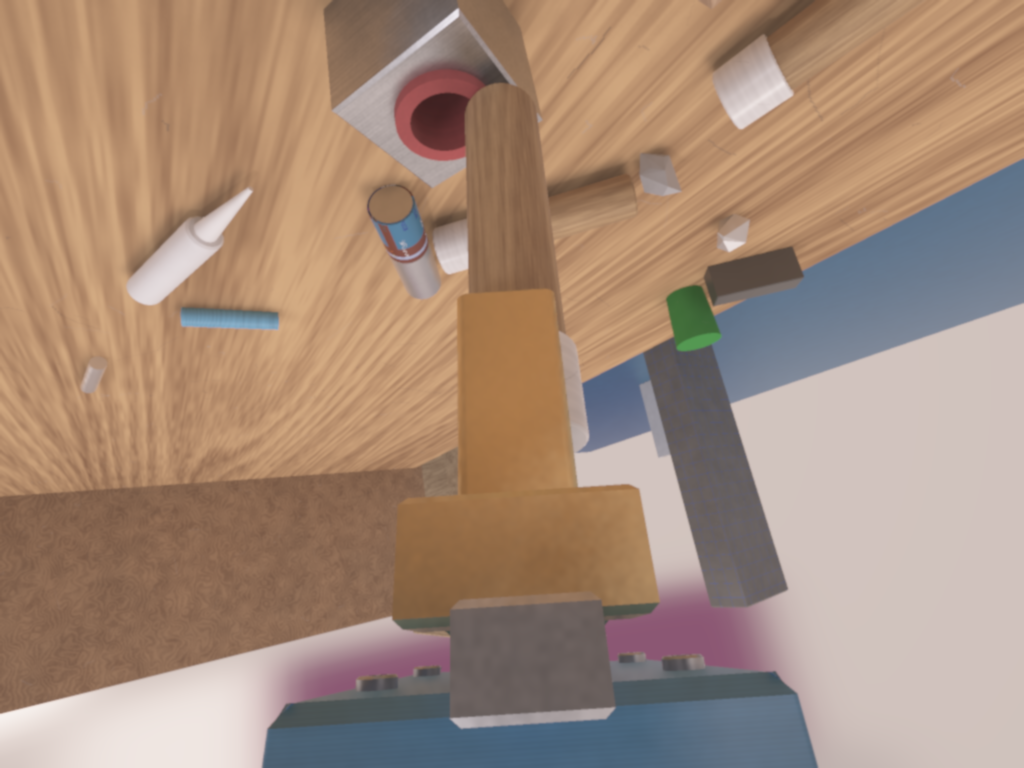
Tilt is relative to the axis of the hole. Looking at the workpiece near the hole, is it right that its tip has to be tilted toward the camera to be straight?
Yes
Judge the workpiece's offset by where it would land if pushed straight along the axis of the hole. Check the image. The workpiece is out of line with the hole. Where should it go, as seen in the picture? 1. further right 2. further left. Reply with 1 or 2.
2
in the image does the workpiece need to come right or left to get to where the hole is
left
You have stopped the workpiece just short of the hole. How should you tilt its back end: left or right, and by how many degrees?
Right, 5°
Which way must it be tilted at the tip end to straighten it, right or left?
left
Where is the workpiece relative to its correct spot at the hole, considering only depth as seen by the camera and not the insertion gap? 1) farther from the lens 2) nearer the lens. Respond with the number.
2
